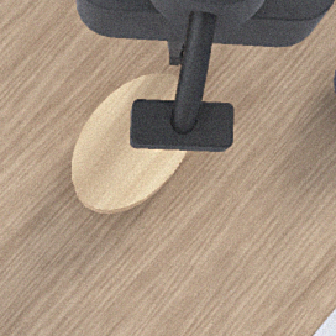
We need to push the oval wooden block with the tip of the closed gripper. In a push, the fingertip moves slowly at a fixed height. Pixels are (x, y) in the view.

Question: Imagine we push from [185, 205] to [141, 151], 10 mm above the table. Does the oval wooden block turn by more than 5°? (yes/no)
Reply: no
